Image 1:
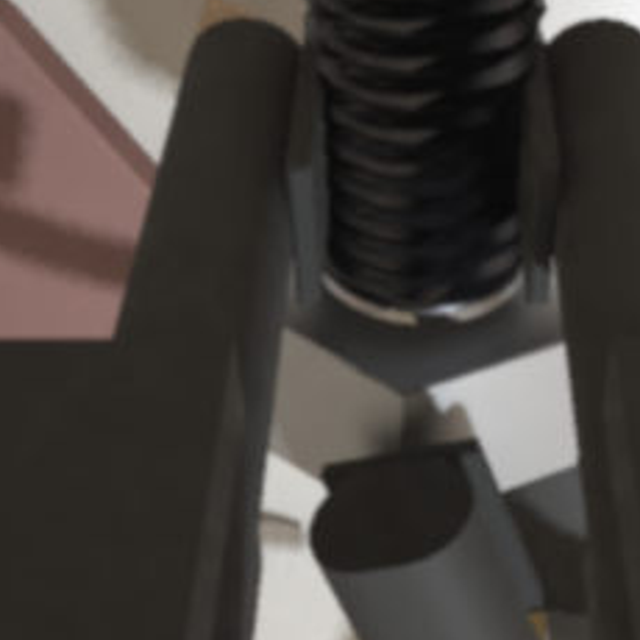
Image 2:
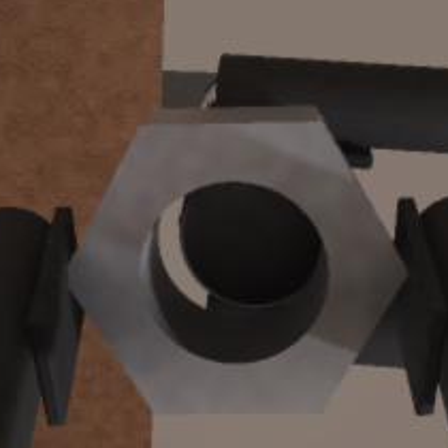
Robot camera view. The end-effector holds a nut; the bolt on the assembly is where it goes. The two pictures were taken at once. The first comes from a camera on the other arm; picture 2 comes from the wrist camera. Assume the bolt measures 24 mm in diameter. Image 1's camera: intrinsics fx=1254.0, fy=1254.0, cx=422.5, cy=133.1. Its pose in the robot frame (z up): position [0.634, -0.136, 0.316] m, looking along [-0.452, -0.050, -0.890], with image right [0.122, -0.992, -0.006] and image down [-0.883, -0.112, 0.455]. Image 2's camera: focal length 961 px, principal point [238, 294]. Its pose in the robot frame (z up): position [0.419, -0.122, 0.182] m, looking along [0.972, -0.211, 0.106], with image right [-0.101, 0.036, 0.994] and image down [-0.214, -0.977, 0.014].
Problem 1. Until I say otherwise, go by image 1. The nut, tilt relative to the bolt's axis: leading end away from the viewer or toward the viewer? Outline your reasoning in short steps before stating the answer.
Leading end at [421, 248]
20 mm back along its center line: [414, 375]
If it were straight, that would be at [420, 380]
The difference has a component of 5.0 px away from the viewer
At about 5.81 px/mm, that's 5.0 / 5.81 = 0.9 mm
Its rear end leans asin(0.9 / 20) = 3° that way, so its leading end points toward the viewer
Answer: Toward
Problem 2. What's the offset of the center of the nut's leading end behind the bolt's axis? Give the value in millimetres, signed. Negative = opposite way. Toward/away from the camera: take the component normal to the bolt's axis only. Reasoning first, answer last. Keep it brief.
Image 1: leading end at [421, 248], bolt at [422, 249]
Image 2: leading end at [239, 238], bolt at [255, 237]
Let g be the gap along the axis, d the offset away from image 1's camera, and s the offset to the right in image 1
s ≈ -0.2 mm
In image 1 it looks -0.1 mm out along the axis: 0.79 g - 0.61 d = -0.1
In image 2 it looks -2.3 mm across the axis (right is positive): -0.99 d - 0.13 s = -2.3
Solving: g = 1.7 mm, d = 2.3 mm
Answer: 2.3
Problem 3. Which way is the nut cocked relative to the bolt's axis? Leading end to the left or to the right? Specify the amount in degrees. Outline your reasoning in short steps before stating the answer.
Leading end at [421, 248]
20 mm back along its center line: [414, 375]
If it were straight, that would be at [420, 380]
The difference has a component of 5.8 px to the left
At about 8.29 px/mm, that's 5.8 / 8.29 = 0.7 mm
Its rear end leans asin(0.7 / 20) = 2° that way, so its leading end points to the right
Answer: Right, 2°
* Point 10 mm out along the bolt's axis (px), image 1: [422, 319]
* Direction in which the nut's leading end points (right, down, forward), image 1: [0.04, -0.82, -0.57]
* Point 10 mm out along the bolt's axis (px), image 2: [257, 255]
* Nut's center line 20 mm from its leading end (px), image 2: [234, 274]
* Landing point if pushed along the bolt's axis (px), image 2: [239, 235]
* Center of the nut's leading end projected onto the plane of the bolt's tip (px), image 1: [421, 235]
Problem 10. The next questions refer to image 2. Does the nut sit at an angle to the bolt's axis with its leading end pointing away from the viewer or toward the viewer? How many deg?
Away, 2°
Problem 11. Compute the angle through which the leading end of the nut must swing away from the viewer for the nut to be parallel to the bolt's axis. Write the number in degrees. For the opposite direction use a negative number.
-2
